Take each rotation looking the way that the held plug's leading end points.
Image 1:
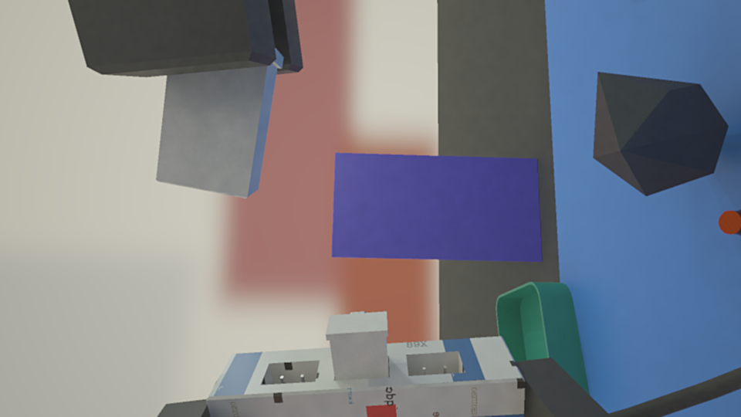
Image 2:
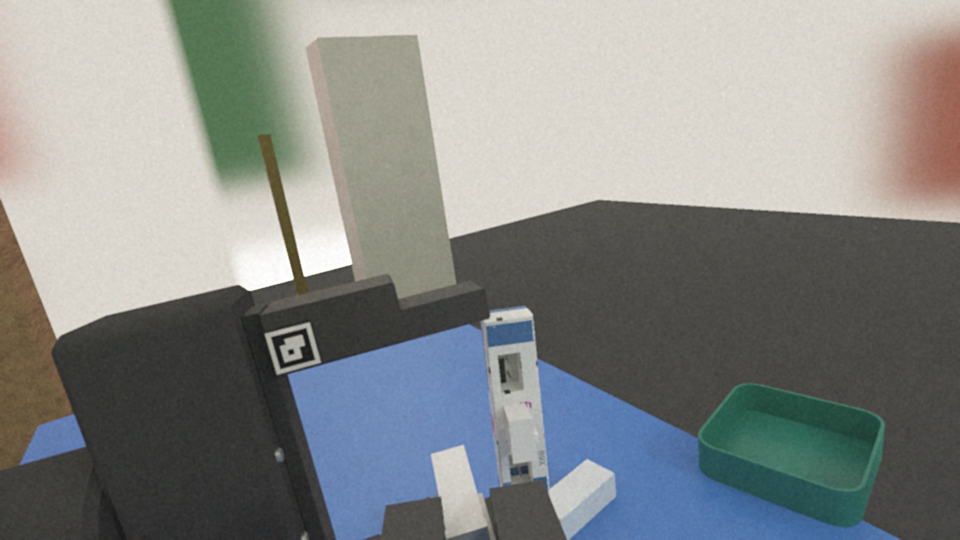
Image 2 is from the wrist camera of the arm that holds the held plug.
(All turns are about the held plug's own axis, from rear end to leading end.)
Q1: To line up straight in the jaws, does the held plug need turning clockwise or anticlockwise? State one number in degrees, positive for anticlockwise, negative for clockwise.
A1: -4
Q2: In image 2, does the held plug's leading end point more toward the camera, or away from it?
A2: Away
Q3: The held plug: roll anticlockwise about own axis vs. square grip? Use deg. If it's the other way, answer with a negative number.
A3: 4
